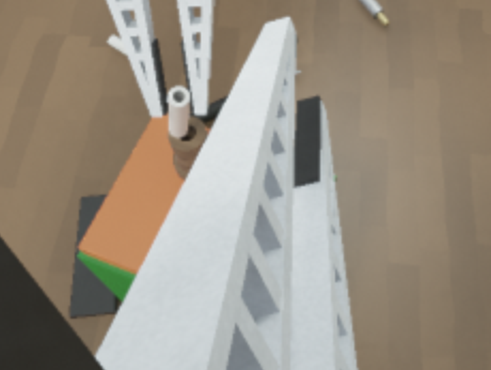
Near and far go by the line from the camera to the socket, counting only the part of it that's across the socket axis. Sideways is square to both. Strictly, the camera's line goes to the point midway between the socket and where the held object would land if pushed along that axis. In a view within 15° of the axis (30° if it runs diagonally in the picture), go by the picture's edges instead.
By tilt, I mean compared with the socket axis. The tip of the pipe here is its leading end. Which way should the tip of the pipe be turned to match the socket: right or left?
Right
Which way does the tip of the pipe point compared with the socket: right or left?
Left
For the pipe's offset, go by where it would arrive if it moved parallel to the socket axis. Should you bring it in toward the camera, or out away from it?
Out away from it
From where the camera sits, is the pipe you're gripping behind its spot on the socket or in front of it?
In front
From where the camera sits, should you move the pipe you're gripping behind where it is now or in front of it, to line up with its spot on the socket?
Behind
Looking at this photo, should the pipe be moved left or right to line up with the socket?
It should be moved right.
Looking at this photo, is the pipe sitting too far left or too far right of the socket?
It's sitting too far left.
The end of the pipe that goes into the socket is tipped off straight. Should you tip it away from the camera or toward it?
toward
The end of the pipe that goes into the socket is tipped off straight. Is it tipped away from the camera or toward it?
away
